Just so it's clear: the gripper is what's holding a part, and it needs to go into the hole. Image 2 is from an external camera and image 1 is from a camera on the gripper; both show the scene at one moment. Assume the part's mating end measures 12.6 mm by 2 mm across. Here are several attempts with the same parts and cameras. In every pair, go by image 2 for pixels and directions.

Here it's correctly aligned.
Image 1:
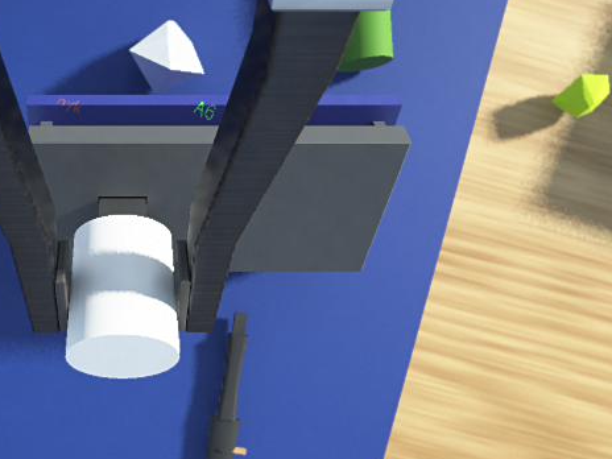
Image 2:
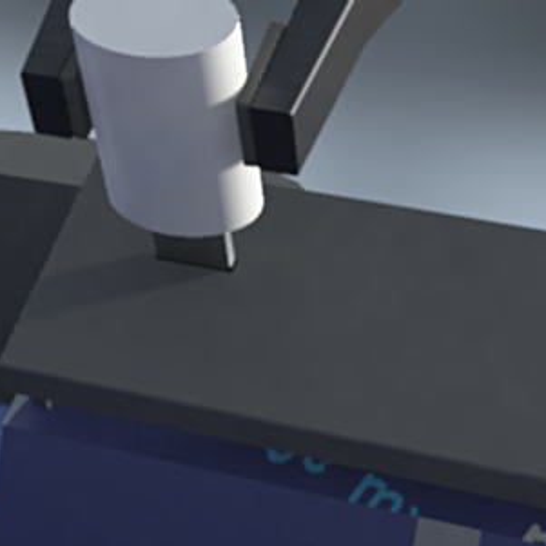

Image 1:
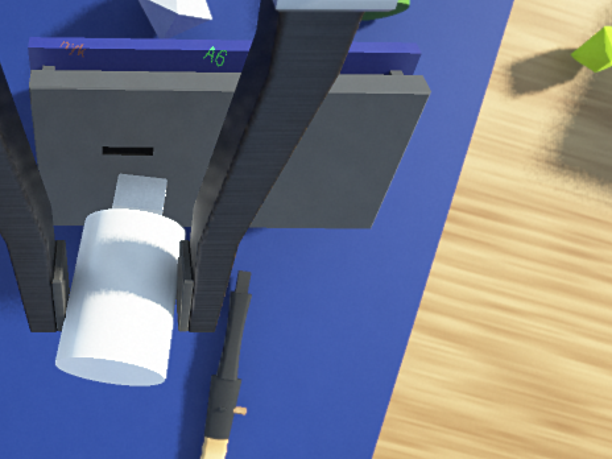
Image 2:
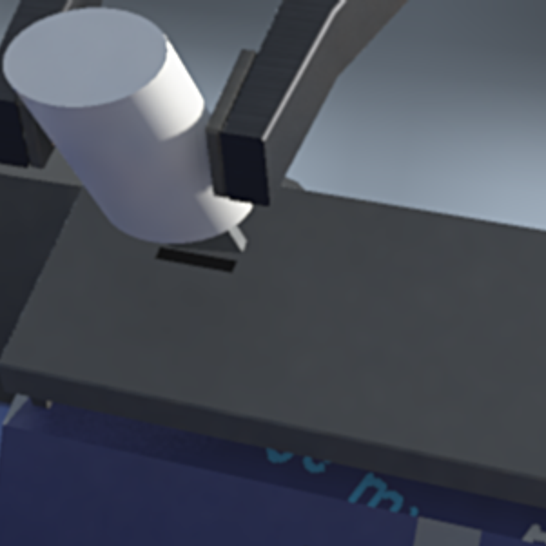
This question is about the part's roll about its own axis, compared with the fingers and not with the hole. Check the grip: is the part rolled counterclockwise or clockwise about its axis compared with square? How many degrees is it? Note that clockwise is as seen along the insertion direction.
1° counterclockwise

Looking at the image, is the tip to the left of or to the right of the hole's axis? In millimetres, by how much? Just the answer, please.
2.4 mm right

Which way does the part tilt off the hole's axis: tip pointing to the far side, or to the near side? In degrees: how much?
8° to the far side
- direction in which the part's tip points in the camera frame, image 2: [0.40, 0.41, 0.82]
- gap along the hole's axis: 7.7 mm

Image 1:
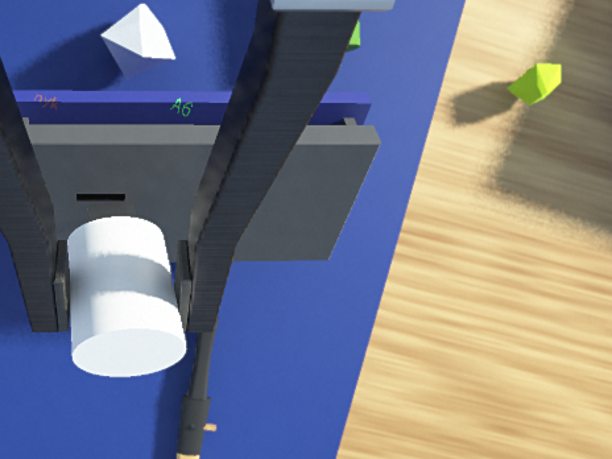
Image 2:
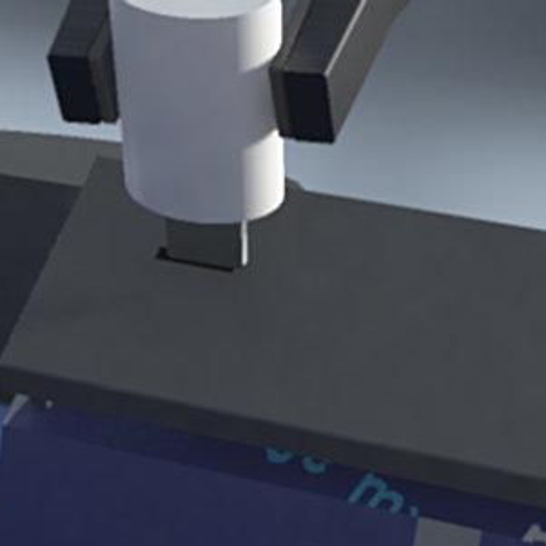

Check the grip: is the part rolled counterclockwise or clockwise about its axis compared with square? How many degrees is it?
0°

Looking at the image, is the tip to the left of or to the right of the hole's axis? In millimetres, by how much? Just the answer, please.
1.9 mm right

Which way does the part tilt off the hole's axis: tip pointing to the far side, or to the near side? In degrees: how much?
6° to the near side
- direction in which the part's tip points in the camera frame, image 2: [0.12, 0.67, 0.73]
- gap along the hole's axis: 2.2 mm

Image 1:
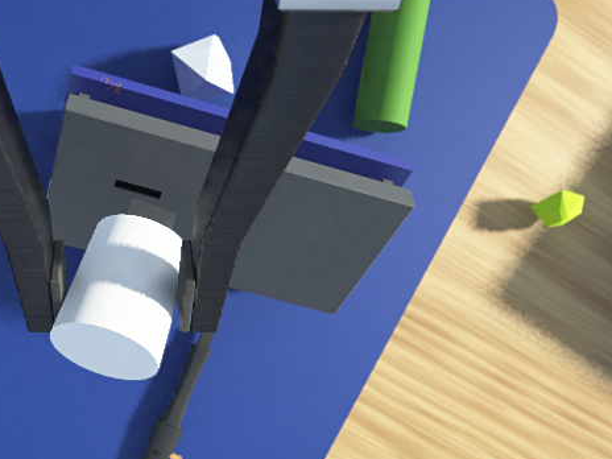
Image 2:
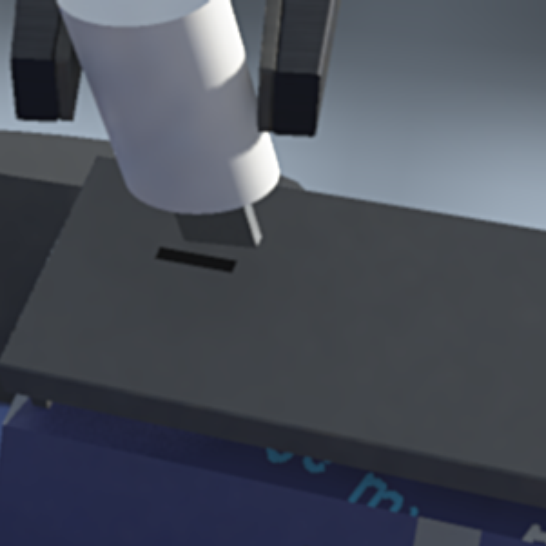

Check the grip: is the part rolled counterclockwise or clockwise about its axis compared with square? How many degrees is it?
14° clockwise

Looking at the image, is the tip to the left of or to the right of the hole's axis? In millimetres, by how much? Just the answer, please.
4.8 mm right

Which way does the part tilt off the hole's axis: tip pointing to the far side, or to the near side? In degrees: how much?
3° to the near side
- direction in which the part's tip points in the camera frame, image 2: [0.31, 0.59, 0.74]
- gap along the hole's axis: 6.2 mm

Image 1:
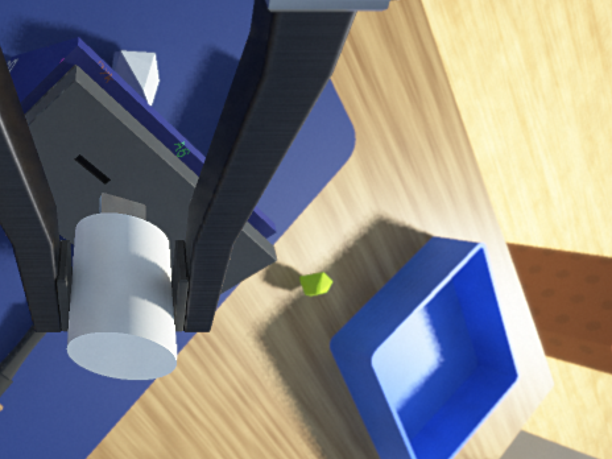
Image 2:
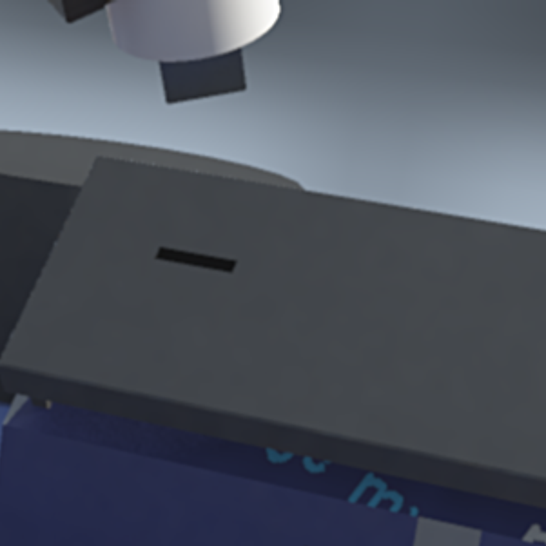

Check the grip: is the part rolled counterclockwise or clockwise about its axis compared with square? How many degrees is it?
20° clockwise

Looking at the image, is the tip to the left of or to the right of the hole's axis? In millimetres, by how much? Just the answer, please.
5.8 mm right

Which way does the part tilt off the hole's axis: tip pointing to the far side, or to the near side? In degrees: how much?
0°
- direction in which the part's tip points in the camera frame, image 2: [0.19, 0.58, 0.79]
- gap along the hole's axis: 25.6 mm
